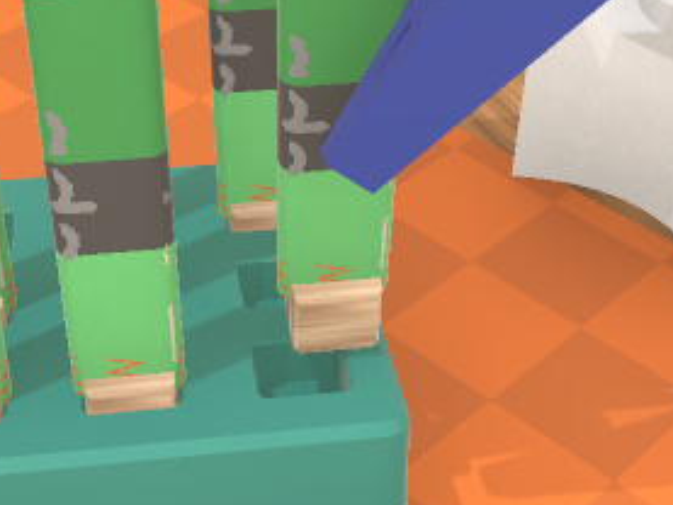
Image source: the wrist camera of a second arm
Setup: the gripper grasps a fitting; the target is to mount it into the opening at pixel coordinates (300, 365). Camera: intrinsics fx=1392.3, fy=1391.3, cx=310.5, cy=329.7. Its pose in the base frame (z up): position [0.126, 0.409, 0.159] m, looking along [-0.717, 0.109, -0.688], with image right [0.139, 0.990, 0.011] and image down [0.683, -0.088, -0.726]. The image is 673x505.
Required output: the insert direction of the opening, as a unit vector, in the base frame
[0.14, 0.00, -0.99]
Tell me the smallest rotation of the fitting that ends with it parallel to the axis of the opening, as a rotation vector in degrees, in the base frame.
[0, -11, 0]
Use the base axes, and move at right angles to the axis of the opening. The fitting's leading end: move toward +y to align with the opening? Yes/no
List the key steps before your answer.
Move to the right ≈ -4.0 mm, along [0.14, 0.99, 0.02]
Move away from the viewer ≈ -6.8 mm, along [-0.98, 0.14, -0.14]
y: -4.0 × 0.99 + -6.8 × 0.14 = -4.9 mm
=> no
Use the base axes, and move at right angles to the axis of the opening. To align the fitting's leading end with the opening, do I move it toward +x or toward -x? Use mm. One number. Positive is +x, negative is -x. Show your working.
Move to the right ≈ -4.0 mm, along [0.14, 0.99, 0.02]
Move away from the viewer ≈ -6.8 mm, along [-0.98, 0.14, -0.14]
x: -4.0 × 0.14 + -6.8 × -0.98 = 6.1 mm
=> 6.1
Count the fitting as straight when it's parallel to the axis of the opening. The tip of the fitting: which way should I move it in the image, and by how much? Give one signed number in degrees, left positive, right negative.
-2°
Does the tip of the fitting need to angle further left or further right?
Further right
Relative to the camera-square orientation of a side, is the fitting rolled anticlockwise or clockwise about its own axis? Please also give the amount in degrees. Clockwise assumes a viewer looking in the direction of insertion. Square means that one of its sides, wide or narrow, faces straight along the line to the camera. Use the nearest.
anticlockwise, 10°
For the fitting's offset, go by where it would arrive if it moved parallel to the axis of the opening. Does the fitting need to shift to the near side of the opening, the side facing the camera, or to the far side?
near
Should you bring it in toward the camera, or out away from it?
In toward the camera
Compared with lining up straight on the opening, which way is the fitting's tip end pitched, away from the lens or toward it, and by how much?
Away from the lens, 11°
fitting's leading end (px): (330, 320)
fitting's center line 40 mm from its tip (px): (340, 77)
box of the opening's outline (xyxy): [250, 335, 352, 397]
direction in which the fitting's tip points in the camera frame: [-0.02, 0.69, 0.72]
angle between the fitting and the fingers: 39°
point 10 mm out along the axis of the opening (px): (299, 303)
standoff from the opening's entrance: 2.5 mm
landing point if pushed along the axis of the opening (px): (330, 335)
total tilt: 11°
